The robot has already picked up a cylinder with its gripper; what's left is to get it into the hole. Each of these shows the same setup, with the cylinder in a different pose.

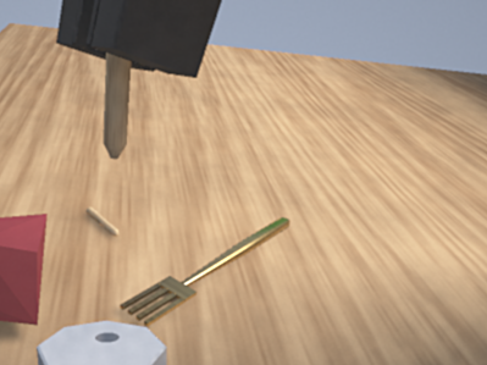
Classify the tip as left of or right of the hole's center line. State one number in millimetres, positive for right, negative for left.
+2.6
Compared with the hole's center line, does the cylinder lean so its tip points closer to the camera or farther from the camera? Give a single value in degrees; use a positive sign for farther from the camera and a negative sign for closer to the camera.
+7
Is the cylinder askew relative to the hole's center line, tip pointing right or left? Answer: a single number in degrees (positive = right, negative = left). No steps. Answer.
-4
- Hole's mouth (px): (107, 337)

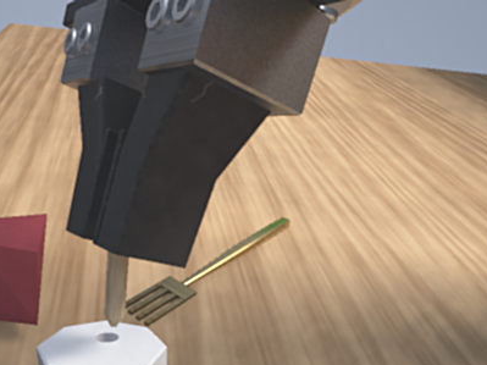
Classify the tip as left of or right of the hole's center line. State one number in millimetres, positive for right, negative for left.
+1.5
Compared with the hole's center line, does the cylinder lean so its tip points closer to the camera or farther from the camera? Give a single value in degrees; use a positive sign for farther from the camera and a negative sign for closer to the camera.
-2
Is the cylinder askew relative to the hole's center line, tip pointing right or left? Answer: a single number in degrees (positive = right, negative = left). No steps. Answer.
-5
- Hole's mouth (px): (107, 337)

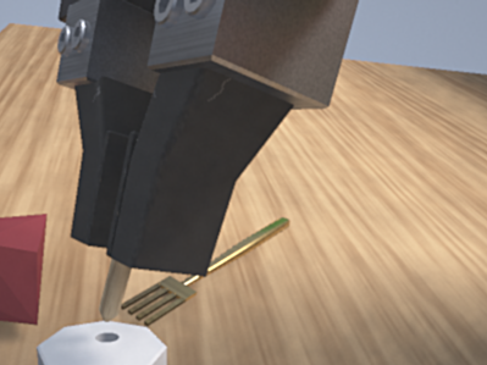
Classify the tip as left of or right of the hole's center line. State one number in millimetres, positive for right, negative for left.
-0.1
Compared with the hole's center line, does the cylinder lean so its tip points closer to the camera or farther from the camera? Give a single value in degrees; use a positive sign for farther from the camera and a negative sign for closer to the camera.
+14
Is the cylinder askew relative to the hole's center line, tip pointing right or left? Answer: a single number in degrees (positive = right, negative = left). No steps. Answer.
-14
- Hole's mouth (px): (107, 337)

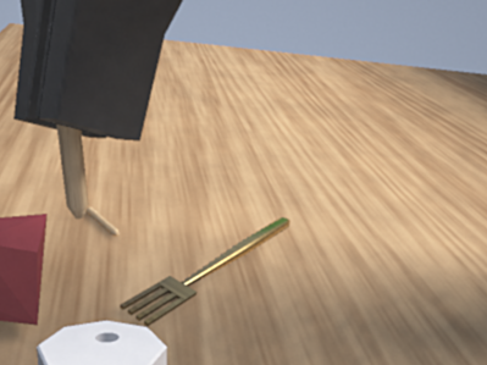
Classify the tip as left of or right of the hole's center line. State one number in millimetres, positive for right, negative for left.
-5.2
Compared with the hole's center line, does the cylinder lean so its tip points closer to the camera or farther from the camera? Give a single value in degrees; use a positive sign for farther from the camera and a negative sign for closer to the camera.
+2
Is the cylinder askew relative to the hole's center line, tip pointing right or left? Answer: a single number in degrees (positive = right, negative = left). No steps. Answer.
+4
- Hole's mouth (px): (107, 337)

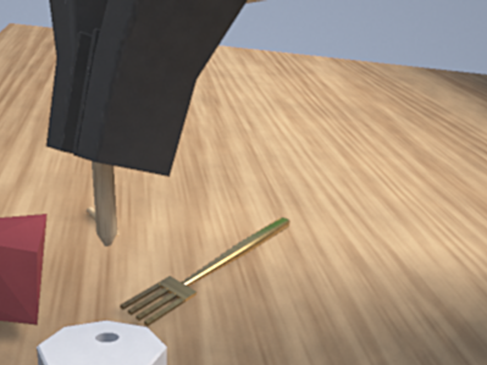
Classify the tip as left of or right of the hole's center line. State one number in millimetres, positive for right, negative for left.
+0.8
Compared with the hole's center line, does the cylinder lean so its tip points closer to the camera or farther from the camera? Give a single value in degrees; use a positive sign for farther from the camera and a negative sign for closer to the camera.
-3
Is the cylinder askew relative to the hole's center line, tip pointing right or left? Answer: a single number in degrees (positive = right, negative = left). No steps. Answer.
+2
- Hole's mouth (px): (107, 337)

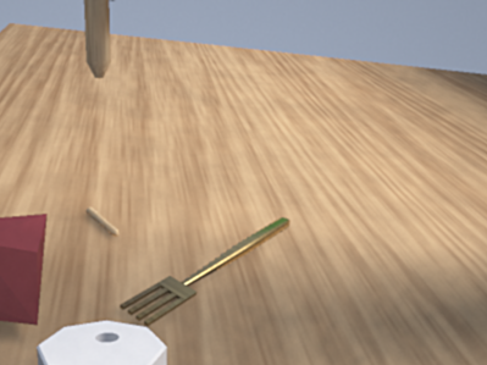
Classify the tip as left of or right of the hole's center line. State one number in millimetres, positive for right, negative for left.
0.0
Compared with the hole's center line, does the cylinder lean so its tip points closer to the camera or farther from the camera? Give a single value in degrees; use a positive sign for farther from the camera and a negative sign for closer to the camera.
0
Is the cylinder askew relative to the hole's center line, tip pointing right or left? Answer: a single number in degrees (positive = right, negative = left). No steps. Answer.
0
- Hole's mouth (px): (107, 337)
